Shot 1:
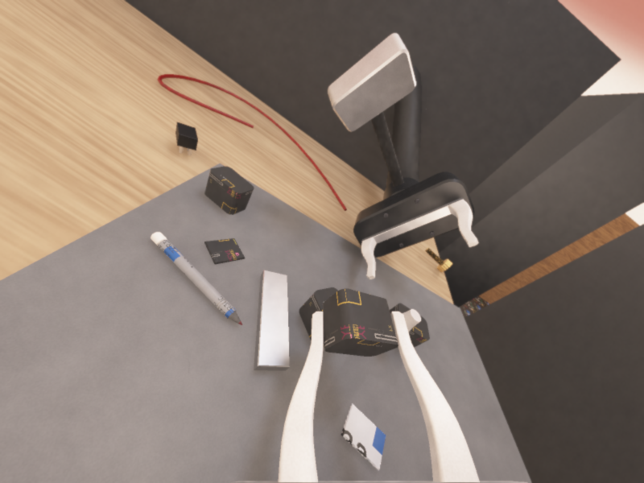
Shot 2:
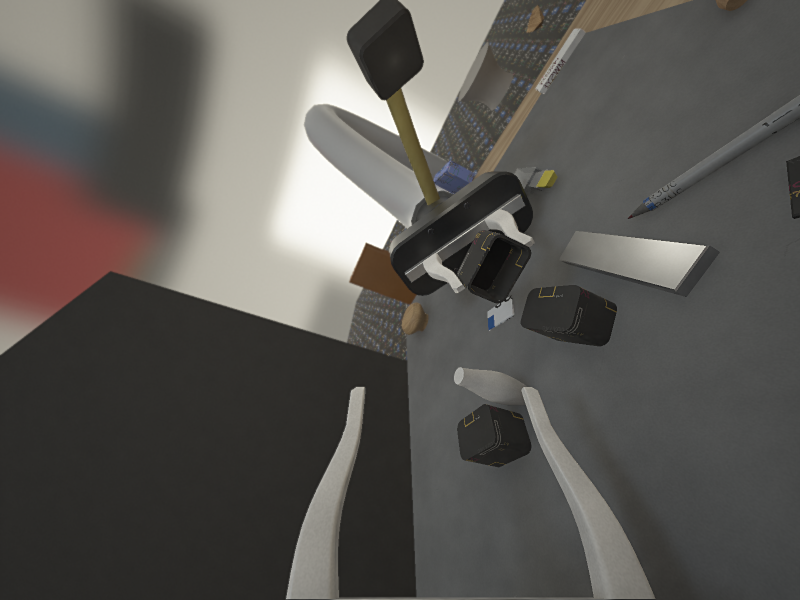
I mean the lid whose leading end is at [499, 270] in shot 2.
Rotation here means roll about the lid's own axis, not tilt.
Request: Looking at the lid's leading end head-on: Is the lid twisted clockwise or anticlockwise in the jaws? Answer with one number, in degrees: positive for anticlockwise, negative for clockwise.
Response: +30.9
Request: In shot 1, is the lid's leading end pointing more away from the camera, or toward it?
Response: Away
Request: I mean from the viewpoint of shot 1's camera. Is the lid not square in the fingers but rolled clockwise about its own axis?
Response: Yes
